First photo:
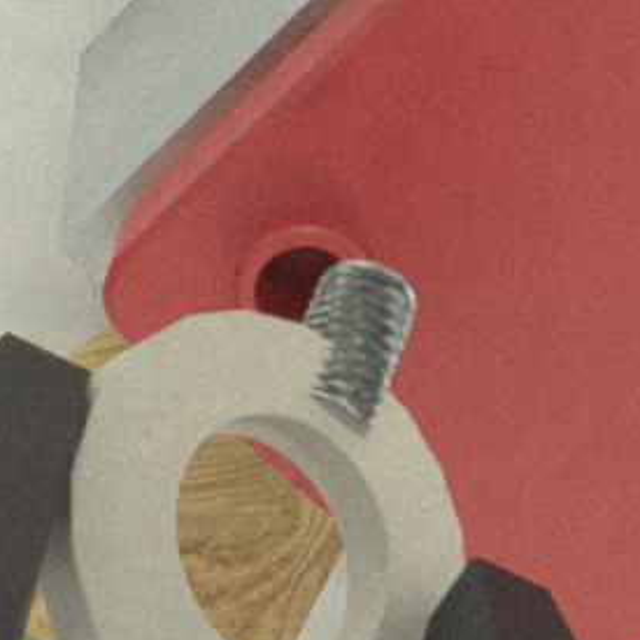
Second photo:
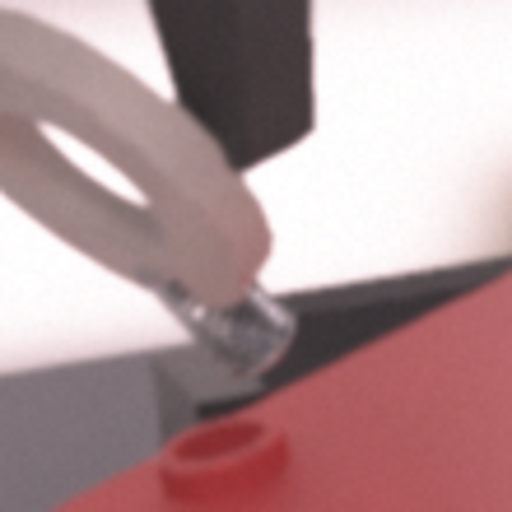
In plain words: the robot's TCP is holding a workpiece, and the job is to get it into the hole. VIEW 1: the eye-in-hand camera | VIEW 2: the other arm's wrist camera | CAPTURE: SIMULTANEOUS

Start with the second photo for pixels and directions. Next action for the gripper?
Tilt the workpiece's rear end 23 deg to the right and 20 deg further from the camera, pivoting on its tip. Shift the workpiece 6 mm to the left and 2 mm nearer to the camera. Then guide it straight in.
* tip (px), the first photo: (369, 293)
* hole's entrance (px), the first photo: (305, 294)
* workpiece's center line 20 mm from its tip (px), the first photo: (290, 493)
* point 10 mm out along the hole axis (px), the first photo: (305, 344)
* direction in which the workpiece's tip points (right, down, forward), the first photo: [0.26, -0.75, 0.60]
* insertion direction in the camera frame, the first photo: [-0.07, -0.46, 0.89]
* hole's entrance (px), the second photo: (218, 440)
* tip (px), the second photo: (258, 344)
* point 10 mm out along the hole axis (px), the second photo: (191, 338)
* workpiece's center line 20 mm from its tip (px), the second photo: (127, 202)
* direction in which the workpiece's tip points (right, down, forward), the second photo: [0.46, 0.67, 0.58]
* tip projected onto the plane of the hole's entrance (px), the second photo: (277, 416)
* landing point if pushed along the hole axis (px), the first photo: (366, 258)

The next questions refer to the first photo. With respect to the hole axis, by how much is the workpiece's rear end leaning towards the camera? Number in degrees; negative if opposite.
-24
